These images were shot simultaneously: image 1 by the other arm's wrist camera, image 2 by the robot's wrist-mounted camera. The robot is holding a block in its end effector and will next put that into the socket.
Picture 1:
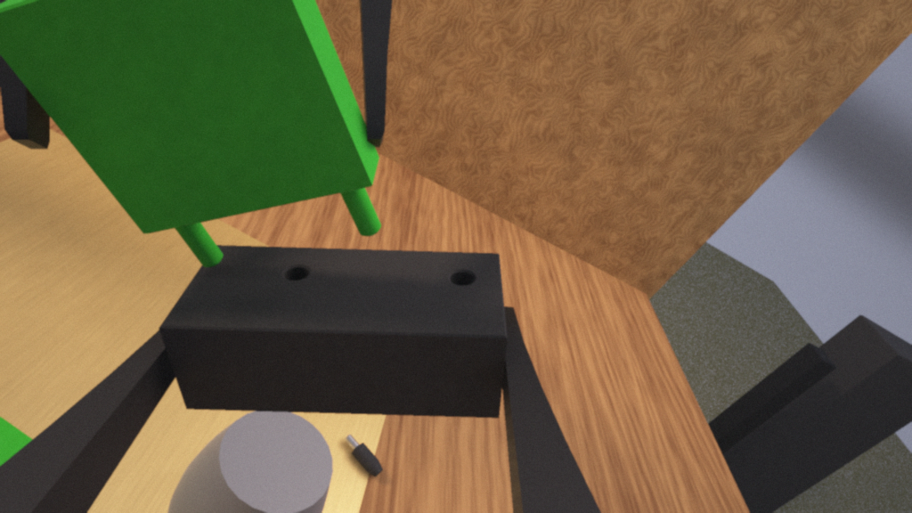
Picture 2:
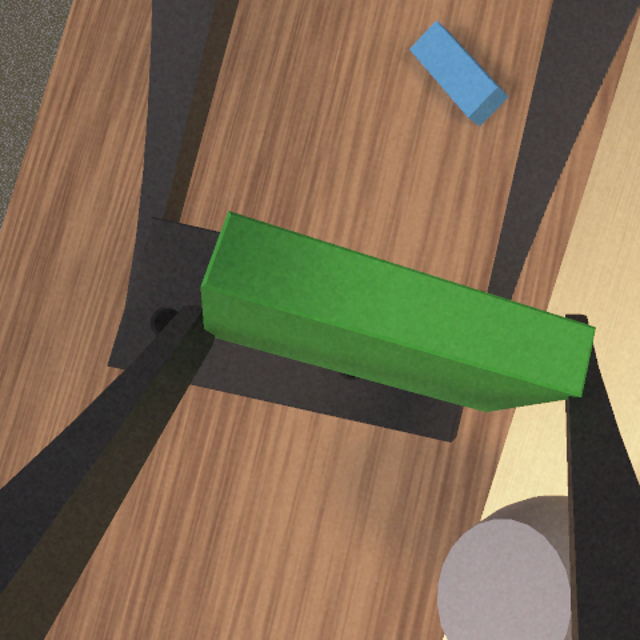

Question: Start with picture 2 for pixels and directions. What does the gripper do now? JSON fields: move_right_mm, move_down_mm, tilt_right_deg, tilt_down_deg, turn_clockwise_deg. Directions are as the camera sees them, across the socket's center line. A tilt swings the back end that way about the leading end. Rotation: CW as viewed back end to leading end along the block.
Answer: {"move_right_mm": -16.3, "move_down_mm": -2.6, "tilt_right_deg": -18, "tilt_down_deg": 4, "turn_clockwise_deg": -2}

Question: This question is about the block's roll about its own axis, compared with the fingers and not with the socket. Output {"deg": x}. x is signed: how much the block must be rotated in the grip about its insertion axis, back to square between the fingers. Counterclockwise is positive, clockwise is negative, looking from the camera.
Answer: {"deg": 12}

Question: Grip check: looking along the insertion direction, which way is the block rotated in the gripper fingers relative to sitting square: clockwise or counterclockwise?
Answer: Clockwise
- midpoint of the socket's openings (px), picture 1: (379, 274)
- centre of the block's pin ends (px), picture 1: (290, 246)
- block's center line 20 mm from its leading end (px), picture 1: (238, 158)
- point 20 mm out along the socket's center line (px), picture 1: (373, 183)
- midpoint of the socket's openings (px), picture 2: (260, 342)
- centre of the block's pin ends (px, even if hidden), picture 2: (348, 356)
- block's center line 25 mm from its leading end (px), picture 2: (374, 337)
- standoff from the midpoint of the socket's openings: 6.6 mm
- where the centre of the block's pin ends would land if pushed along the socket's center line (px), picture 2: (354, 358)
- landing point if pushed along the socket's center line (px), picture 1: (295, 275)
